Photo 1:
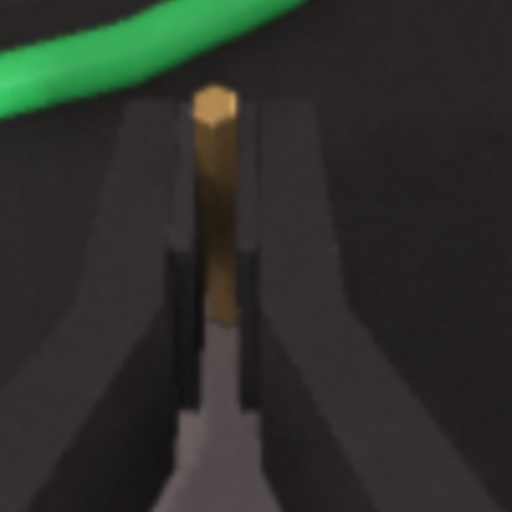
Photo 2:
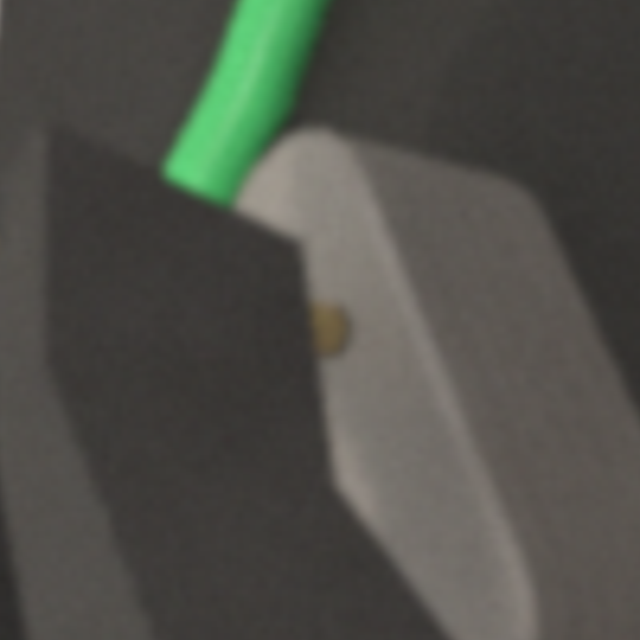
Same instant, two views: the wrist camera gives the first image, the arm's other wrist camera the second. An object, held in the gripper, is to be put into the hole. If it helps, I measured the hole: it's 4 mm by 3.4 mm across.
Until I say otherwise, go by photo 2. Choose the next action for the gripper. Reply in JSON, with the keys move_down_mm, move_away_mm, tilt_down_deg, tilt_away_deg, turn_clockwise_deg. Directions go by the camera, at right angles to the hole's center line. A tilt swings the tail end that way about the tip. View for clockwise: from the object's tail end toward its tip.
{"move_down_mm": 0.0, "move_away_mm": 0.0, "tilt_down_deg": 0, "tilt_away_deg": 0, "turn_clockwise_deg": 0}

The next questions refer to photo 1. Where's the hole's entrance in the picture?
[227, 309]

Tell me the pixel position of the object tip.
[227, 308]

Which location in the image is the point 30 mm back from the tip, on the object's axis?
[216, 132]

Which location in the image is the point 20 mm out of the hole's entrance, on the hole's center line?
[220, 200]

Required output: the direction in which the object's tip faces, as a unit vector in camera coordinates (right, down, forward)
[0.00, 0.47, 0.88]

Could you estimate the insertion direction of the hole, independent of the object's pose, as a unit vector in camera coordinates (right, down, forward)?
[0.00, 0.47, 0.88]

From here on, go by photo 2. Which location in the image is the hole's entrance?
[334, 332]

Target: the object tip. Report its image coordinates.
[332, 331]

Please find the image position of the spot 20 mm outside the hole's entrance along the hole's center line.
[86, 283]

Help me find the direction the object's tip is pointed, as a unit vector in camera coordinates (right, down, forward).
[0.80, 0.15, 0.57]

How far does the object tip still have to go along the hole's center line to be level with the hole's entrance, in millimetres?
0.1 mm

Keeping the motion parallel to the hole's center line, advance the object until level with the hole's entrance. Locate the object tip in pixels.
[333, 331]

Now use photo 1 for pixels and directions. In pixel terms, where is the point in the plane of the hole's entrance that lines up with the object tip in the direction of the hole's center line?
[227, 308]
